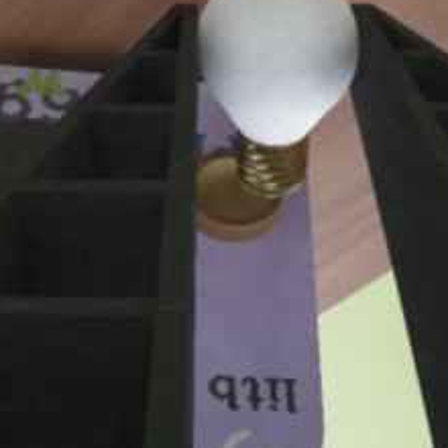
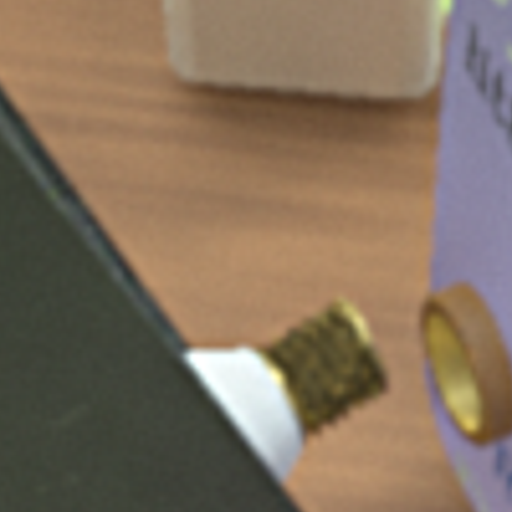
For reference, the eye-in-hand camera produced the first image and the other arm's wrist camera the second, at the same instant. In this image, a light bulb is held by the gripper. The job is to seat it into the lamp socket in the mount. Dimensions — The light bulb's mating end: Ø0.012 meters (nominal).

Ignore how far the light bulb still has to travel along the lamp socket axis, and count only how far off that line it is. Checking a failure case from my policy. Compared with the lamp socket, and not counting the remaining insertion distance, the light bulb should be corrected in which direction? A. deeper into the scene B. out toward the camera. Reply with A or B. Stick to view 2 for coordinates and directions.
A
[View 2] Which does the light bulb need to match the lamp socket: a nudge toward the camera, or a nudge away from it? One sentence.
It needs a nudge away from the camera.
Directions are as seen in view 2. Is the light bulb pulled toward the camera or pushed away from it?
pulled
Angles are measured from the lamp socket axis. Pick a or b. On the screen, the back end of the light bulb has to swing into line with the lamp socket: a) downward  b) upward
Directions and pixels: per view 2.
b
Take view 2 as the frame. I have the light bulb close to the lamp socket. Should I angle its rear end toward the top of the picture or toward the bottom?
Top
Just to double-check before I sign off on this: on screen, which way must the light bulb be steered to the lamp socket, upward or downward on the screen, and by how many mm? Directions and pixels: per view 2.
Downward, 6.4 mm
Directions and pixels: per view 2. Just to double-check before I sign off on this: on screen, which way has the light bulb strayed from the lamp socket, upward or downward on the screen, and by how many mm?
Upward, 6.4 mm
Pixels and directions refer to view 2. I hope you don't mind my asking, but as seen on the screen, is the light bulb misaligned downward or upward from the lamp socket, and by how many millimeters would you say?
Upward, 6.4 mm
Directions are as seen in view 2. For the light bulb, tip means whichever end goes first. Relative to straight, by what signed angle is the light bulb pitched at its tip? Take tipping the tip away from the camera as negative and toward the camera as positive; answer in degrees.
+2.5°
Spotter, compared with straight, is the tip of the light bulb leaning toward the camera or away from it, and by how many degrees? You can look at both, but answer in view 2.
Toward the camera, 2.5°
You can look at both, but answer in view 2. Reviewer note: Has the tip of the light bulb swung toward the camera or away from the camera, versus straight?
The tip has swung 2.5° toward the camera.
